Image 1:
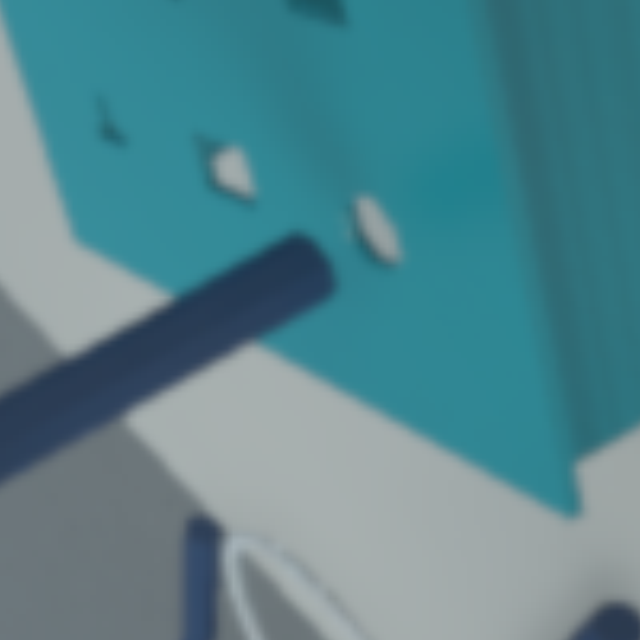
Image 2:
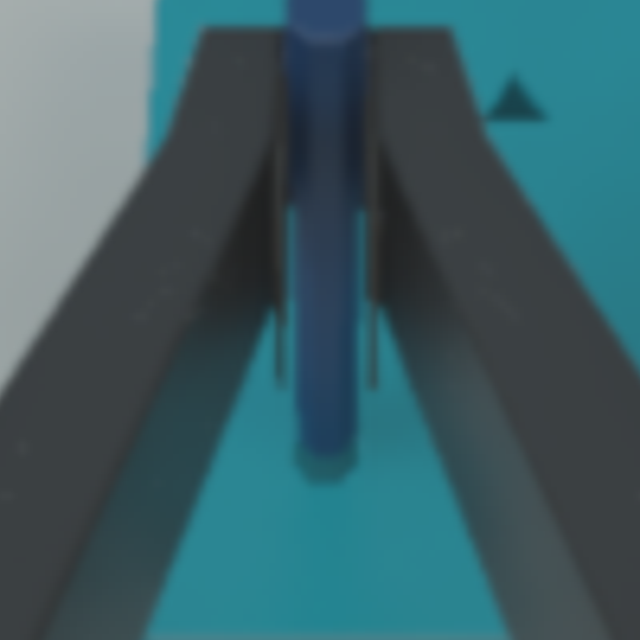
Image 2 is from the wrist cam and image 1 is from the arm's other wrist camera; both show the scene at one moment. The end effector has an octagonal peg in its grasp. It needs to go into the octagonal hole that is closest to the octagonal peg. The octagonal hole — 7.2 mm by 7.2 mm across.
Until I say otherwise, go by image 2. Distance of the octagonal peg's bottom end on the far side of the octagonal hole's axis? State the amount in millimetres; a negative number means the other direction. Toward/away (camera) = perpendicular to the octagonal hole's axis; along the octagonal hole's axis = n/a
0
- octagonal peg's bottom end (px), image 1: (314, 264)
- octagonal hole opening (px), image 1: (370, 233)
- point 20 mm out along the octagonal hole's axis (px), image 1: (187, 336)
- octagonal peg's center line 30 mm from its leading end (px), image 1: (35, 420)
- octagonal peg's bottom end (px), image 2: (326, 430)
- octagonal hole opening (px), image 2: (326, 453)
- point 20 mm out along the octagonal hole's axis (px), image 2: (326, 372)
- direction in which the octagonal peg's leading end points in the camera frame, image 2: [0.00, 0.61, 0.80]
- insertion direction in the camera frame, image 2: [0.00, 0.61, 0.80]
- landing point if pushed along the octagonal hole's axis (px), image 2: (326, 453)
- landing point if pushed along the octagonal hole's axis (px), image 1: (369, 233)
